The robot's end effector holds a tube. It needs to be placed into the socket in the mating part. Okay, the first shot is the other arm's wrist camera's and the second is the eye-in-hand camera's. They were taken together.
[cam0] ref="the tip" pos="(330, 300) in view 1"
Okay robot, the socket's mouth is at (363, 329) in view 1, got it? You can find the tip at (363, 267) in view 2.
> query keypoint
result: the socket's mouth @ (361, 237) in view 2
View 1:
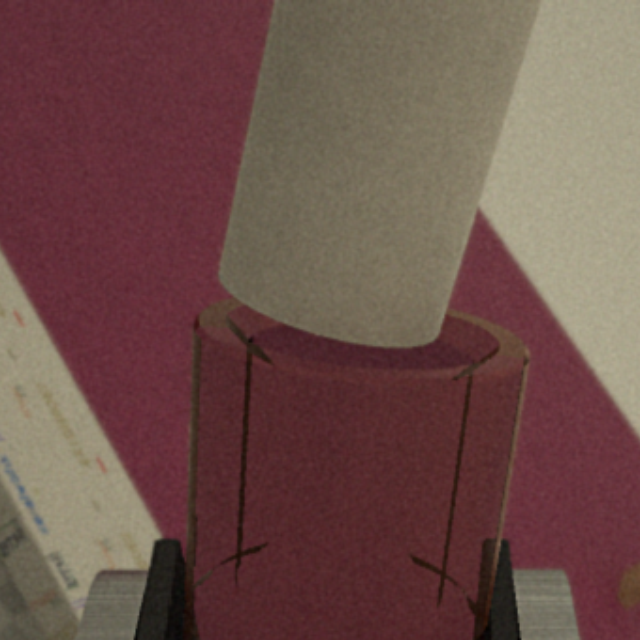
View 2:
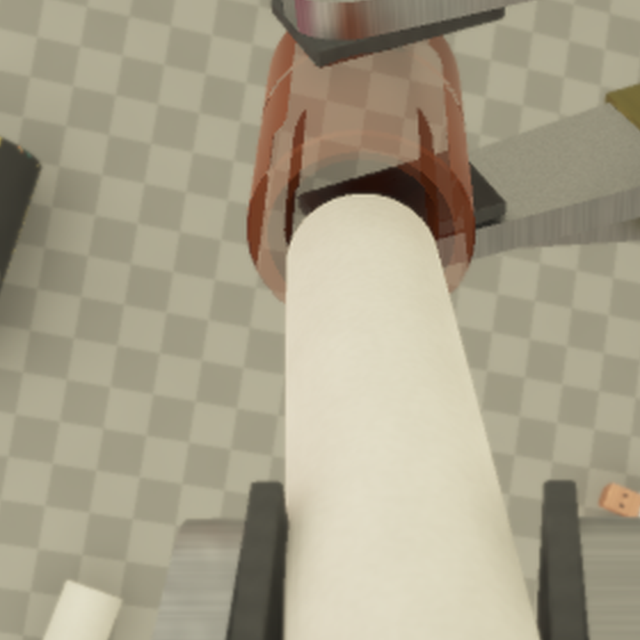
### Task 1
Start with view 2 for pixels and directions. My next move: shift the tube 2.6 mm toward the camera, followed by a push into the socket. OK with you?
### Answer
No. Tilt the tube's tail end 3° left and 10° away from the camera, pivoting on its tip. Then make that move, and guide it straight in.
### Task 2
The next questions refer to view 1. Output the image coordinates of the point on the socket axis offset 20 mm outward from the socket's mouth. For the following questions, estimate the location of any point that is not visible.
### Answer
(390, 40)
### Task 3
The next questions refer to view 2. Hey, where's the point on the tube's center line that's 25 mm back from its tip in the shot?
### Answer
(375, 364)
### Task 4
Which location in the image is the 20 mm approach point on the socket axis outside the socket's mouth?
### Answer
(359, 340)
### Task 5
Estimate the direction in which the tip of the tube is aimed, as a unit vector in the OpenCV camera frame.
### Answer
[-0.10, -0.50, 0.86]
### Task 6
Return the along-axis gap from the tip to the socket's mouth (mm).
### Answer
2.0 mm
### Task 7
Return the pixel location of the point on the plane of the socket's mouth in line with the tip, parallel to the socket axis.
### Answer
(363, 258)
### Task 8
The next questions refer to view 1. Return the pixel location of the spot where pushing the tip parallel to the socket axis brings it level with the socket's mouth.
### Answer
(328, 326)
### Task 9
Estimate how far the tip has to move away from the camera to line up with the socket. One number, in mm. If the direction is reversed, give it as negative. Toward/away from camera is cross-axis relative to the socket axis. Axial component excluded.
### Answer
0.0
